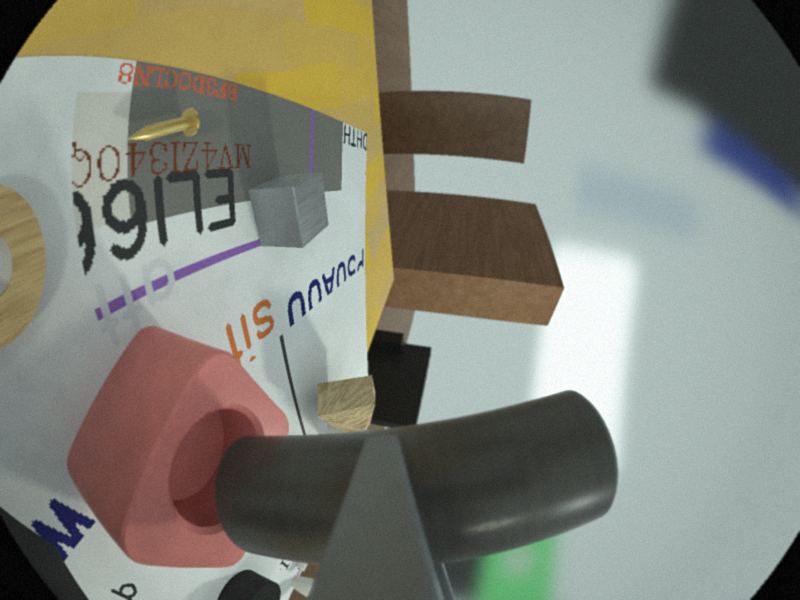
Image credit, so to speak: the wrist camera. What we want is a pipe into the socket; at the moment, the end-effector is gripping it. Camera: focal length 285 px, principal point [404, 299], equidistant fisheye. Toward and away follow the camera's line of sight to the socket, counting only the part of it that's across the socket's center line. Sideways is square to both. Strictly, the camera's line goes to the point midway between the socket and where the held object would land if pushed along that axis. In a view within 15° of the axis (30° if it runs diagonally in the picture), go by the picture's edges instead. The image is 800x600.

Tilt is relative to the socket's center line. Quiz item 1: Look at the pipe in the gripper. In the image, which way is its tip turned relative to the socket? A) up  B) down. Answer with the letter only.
B

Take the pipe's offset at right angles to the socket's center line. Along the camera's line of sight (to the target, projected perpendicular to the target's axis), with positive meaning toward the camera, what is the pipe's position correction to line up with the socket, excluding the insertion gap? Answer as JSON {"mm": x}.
{"mm": 7.4}

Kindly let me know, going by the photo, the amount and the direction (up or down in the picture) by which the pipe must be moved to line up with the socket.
Up, 1.5 mm

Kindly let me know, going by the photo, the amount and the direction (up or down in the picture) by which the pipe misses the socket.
Down, 1.5 mm

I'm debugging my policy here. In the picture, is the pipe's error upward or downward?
Downward
